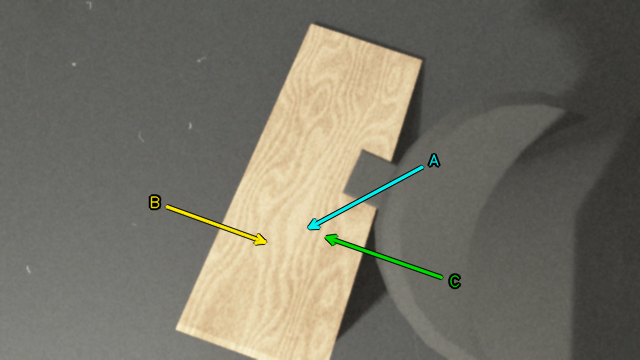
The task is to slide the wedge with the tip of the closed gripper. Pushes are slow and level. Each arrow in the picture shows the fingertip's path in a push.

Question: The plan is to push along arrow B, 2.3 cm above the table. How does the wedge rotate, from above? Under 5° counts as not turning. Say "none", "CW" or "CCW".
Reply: CCW

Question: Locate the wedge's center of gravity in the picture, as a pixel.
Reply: (299, 225)
